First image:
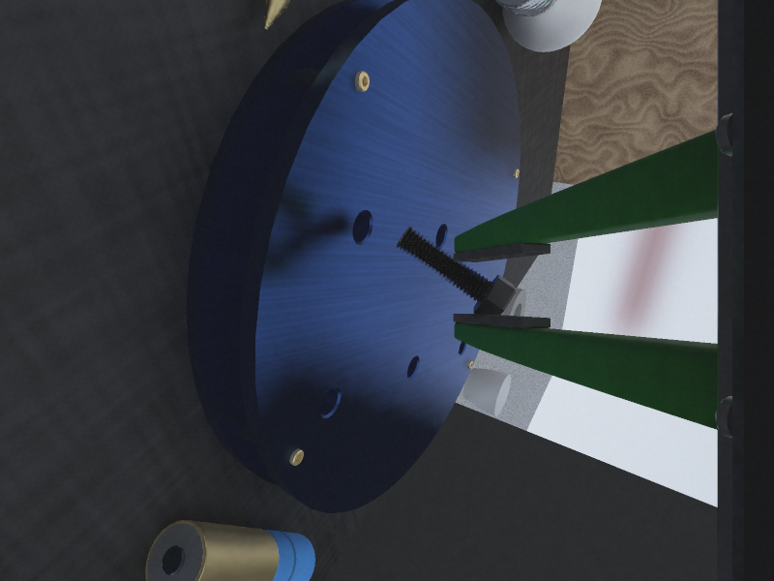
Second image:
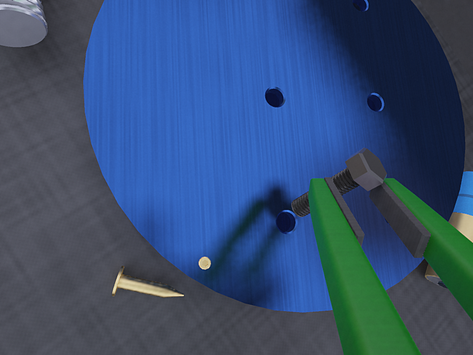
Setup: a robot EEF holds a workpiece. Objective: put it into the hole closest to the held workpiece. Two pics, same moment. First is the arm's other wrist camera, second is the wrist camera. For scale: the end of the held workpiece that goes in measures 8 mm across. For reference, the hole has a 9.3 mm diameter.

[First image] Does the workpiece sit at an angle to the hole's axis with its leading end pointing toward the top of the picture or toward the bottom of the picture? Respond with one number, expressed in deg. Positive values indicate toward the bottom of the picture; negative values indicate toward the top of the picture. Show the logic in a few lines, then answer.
Leading end at (403, 236)
30 mm back along its center line: (485, 292)
If it were straight, that would be at (498, 258)
The difference has a component of 38.4 px toward the bottom of the picture
At about 3.53 px/mm, that's 38.4 / 3.53 = 10.9 mm
Its back end leans asin(10.9 / 30) = 21° that way, so its leading end points toward the top of the picture
So: -21
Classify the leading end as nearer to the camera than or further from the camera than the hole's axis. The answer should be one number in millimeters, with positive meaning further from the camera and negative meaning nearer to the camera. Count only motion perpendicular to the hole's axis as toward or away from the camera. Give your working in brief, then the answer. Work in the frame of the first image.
The first image: leading end at (403, 236), hole at (363, 227)
The second image: leading end at (297, 208), hole at (286, 222)
Let g be the gap along the axis, d the offset away from the first image's camera, and s the offset downward in the first image
s ≈ -0.1 mm
In the first image it looks 12.3 mm out along the axis: 0.84 g + 0.54 d = 12.3
In the second image it looks -5.2 mm across the axis (down is positive): -1.0 d + 0.04 s = -5.2
Solving: g = 11.3 mm, d = 5.2 mm
So: 5.2
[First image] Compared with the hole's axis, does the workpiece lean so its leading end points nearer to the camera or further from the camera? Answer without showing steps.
nearer
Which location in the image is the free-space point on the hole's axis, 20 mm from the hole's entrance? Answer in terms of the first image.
(420, 240)
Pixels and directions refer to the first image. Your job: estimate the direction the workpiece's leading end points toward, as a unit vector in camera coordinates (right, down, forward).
[-0.82, -0.57, 0.05]
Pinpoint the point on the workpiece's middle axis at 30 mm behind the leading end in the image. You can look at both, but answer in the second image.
(358, 173)
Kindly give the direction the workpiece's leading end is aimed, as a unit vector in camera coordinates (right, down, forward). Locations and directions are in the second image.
[-0.57, 0.50, 0.66]
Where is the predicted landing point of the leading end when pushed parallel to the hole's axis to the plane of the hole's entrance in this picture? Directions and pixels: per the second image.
(286, 210)
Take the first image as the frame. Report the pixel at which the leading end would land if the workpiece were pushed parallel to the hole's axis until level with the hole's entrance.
(371, 229)
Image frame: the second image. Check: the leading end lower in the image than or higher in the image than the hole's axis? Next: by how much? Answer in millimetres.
higher, 5.1 mm
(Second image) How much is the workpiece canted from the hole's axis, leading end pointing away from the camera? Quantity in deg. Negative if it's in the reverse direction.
-25
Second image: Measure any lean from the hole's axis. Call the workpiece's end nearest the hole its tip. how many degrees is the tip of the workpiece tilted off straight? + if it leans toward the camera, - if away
+25°
